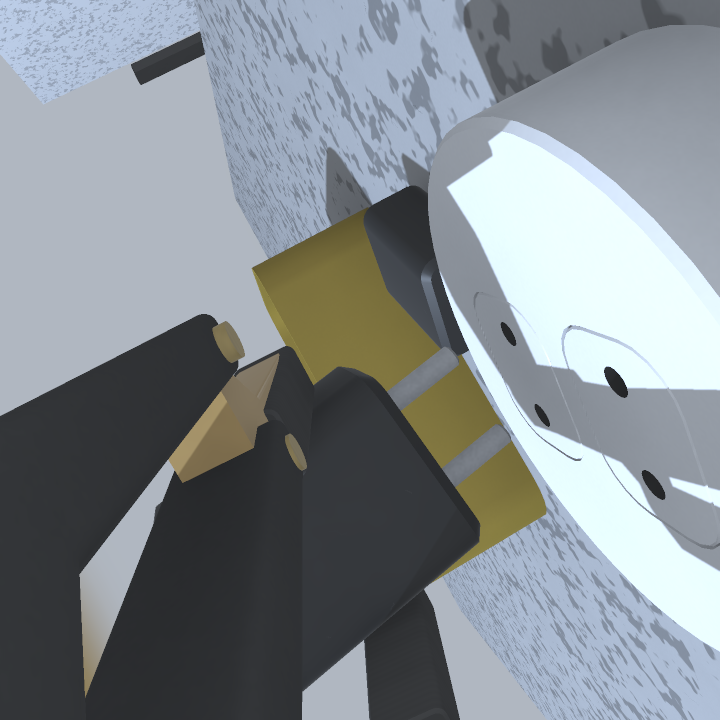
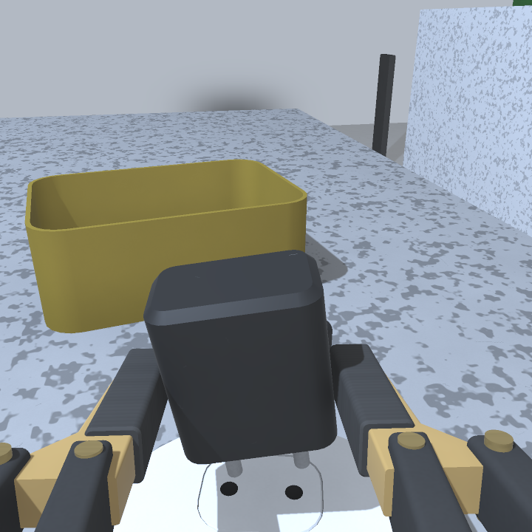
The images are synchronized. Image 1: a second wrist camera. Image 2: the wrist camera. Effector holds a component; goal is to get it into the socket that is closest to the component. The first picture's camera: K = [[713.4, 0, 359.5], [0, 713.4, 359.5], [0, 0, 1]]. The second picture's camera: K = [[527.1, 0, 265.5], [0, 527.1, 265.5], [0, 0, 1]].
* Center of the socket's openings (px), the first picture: [525, 375]
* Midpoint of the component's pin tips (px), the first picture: [479, 393]
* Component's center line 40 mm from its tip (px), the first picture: [314, 526]
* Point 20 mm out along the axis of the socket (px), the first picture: [438, 425]
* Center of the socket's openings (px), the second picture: [261, 490]
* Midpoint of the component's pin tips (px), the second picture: [268, 467]
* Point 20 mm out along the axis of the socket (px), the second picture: [261, 437]
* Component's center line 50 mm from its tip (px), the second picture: [240, 323]
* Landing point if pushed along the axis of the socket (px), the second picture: [268, 494]
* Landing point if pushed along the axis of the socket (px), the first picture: [524, 367]
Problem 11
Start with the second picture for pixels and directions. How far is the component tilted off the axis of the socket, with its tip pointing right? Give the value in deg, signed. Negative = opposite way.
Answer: +8
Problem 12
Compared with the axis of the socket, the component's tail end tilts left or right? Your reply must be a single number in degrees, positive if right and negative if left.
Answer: -8
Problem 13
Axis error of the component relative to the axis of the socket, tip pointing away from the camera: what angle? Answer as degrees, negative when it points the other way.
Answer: +4
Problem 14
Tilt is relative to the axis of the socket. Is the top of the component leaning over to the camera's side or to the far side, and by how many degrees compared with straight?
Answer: To the camera's side, 4 degrees.
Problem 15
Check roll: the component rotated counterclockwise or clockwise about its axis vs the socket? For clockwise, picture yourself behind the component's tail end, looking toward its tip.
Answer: Counterclockwise
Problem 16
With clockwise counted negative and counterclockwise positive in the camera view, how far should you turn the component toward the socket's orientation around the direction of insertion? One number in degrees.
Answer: -6°
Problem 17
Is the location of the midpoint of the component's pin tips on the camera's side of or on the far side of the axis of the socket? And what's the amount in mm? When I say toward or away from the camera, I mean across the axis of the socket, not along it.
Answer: Camera's side, 1 mm
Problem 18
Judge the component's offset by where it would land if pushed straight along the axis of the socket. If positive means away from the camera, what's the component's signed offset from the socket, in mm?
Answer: -1 mm
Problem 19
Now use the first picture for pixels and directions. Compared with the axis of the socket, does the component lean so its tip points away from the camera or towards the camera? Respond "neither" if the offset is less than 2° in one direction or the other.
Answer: neither
